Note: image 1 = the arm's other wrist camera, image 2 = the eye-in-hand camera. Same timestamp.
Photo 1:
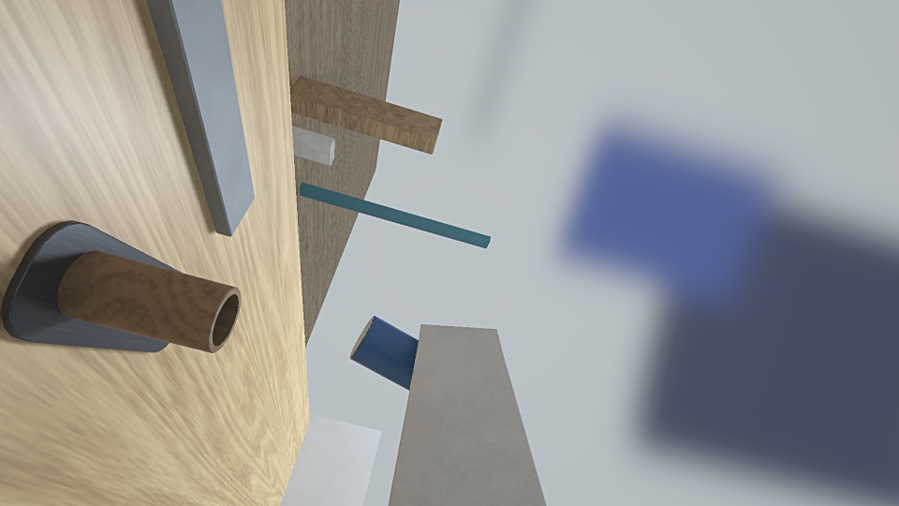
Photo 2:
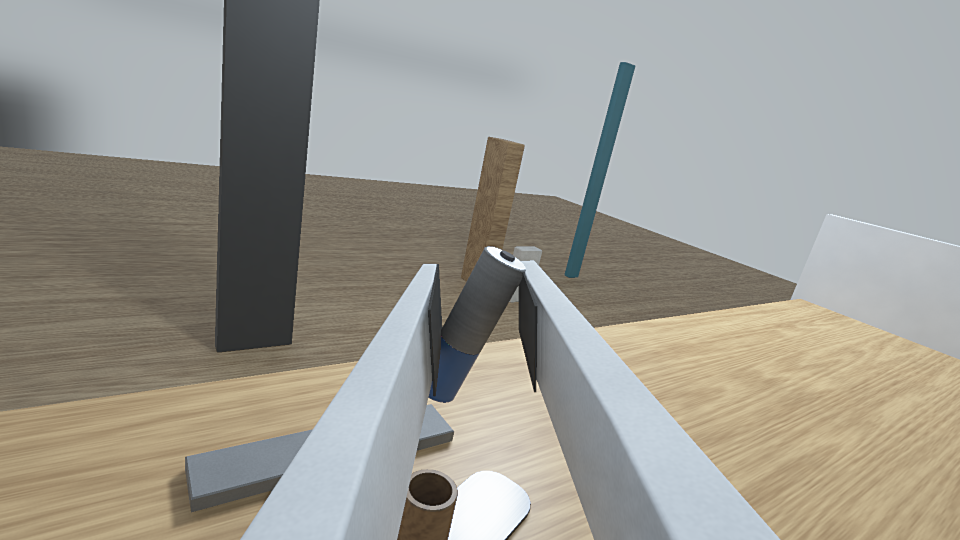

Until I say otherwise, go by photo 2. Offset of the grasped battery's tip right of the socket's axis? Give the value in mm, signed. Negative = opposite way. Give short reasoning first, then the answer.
Tip at (434, 388), socket at (430, 488)
Gap along the axis ≈ 38.5 mm
Pushed straight in, it lands at (416, 482)
Its miss has a component of 14.7 px left
Scale that way ≈ 2.86 px/mm
Offset = 14.7 / 2.86 = 5.1 mm
So: -5.1
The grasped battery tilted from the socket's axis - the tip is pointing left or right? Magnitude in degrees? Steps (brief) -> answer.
Tip at (434, 388)
50 mm back along its center line: (506, 258)
If it were straight, that would be at (462, 242)
The difference has a component of 46.4 px right
At about 3.38 px/mm, that's 46.4 / 3.38 = 13.7 mm
Its tail end leans asin(13.7 / 50) = 16° that way, so its tip points left
So: left, 16°
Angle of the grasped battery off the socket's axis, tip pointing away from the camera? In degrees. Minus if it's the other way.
0
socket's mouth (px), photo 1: (226, 320)
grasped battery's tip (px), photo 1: (361, 336)
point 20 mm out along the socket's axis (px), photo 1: (294, 337)
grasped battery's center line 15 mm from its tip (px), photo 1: (405, 360)
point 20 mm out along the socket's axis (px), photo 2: (440, 441)
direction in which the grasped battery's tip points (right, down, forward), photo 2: [-0.45, 0.85, 0.28]
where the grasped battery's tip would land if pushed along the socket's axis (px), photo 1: (231, 302)
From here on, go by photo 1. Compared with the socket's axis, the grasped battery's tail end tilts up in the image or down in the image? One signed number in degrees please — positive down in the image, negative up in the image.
+14
